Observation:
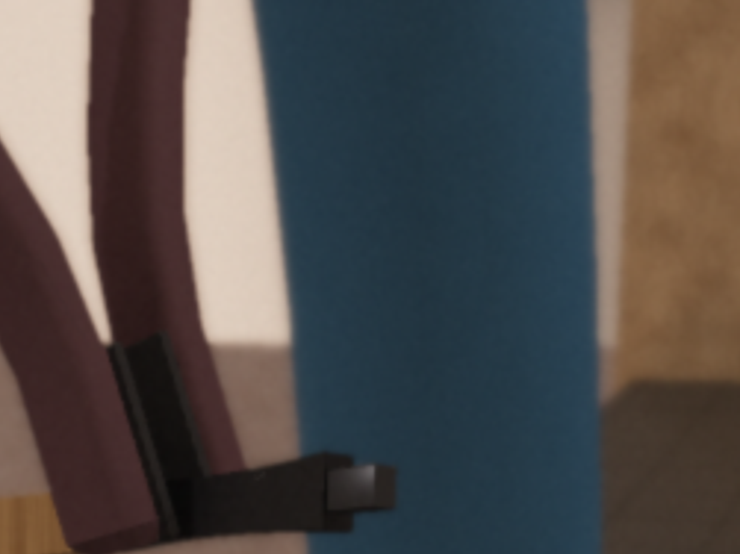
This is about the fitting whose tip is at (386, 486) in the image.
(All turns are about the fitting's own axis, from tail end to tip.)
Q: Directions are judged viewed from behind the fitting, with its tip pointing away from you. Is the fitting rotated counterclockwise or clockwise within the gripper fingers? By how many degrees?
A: Counterclockwise, 18°
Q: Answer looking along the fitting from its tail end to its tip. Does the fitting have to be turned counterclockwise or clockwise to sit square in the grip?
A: Clockwise
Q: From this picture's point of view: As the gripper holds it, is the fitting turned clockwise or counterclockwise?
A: Clockwise
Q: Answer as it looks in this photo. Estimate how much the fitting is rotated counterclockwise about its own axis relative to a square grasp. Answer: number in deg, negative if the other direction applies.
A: -18
